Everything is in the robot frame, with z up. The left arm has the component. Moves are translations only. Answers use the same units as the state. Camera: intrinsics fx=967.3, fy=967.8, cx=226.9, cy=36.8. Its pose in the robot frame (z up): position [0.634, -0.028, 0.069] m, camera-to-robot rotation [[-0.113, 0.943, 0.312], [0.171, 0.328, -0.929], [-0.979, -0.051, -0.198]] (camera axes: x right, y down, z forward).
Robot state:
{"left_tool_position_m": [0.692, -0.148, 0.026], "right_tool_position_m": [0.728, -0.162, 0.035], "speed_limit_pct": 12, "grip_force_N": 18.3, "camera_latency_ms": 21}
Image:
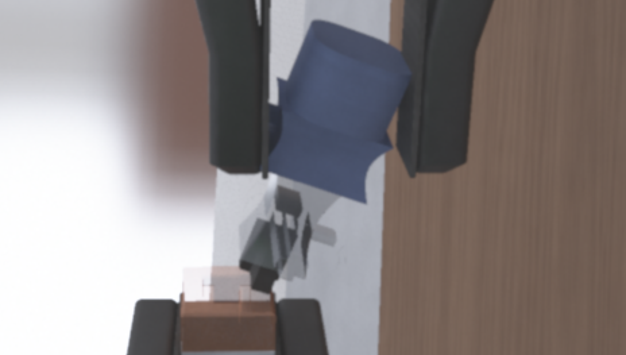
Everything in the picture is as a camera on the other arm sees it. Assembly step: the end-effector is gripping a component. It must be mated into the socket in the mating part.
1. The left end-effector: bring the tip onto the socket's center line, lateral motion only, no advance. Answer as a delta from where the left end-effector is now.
[0.001, -0.001, 0.005]
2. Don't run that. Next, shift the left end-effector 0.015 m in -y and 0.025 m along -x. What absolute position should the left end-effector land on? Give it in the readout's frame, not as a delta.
[0.667, -0.163, 0.026]
